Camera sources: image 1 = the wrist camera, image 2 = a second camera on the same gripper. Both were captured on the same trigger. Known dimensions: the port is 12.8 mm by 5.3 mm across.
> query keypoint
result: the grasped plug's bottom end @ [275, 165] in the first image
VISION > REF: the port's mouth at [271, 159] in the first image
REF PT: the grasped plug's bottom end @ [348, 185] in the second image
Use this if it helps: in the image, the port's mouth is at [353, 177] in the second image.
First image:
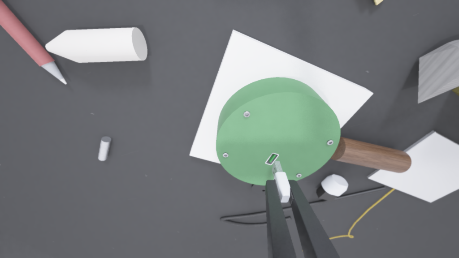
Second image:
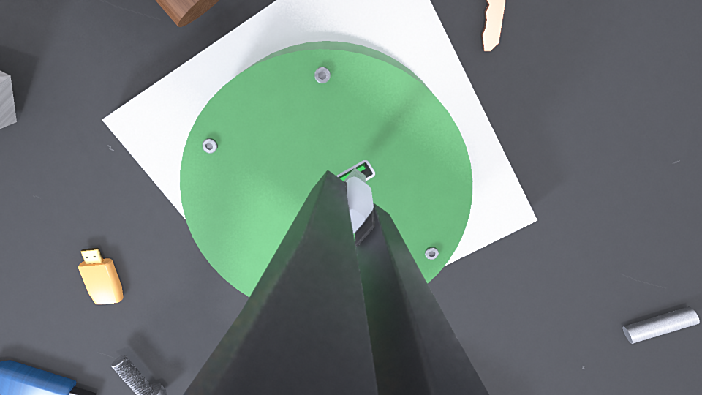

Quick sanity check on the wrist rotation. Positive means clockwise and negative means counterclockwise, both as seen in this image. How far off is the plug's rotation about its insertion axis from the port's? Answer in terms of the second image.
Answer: -21°

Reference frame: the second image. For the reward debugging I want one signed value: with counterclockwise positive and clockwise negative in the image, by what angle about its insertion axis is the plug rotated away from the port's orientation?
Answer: 21°

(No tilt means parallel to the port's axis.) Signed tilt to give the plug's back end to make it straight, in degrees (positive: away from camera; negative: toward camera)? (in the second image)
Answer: +2°

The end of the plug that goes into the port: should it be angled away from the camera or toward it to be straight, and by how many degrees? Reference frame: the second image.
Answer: Toward the camera, 2°
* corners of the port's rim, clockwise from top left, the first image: [272, 153], [278, 154], [271, 164], [265, 163]
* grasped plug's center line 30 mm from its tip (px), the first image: [285, 198]
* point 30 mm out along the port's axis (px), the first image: [279, 188]
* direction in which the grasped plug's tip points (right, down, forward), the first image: [-0.02, -0.62, 0.79]
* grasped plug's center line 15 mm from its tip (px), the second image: [348, 203]
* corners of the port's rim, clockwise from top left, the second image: [333, 179], [365, 161], [373, 174], [341, 192]
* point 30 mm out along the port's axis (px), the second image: [353, 216]
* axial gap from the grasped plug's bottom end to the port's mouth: 8.0 mm
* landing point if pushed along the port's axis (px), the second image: [348, 176]
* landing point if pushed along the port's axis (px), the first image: [273, 158]

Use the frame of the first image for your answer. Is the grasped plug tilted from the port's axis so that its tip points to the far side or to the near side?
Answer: near side
